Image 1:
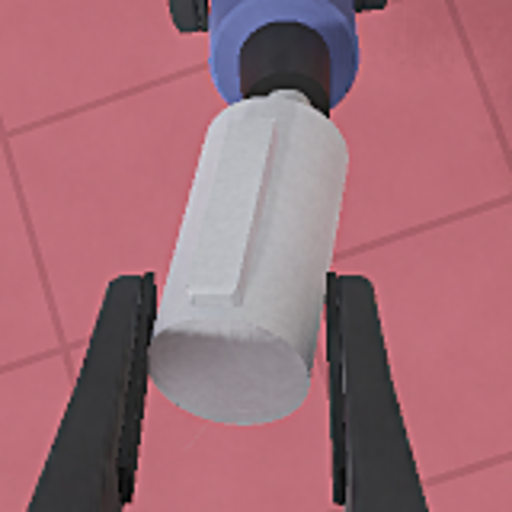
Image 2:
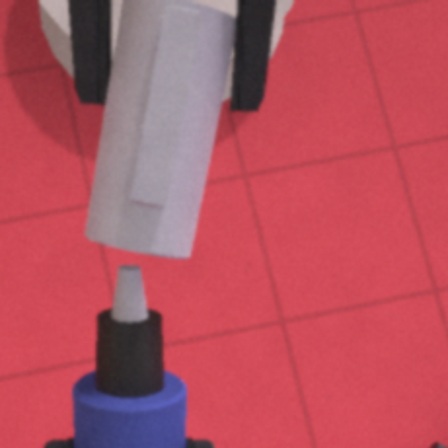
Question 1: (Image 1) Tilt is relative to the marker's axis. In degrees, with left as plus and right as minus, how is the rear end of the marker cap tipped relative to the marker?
+10°
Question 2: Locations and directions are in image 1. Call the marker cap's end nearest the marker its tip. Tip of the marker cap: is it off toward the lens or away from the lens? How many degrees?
Toward the lens, 9°
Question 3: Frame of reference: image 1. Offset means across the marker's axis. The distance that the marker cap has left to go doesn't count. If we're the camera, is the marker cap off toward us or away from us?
toward us
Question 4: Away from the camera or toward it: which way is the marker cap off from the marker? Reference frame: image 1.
toward
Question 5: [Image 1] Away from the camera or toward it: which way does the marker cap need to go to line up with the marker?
away
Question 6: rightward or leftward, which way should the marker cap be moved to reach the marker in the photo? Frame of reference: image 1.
rightward
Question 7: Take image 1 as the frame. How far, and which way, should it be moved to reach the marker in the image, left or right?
1.2 mm right
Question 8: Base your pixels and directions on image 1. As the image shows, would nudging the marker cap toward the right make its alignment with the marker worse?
No
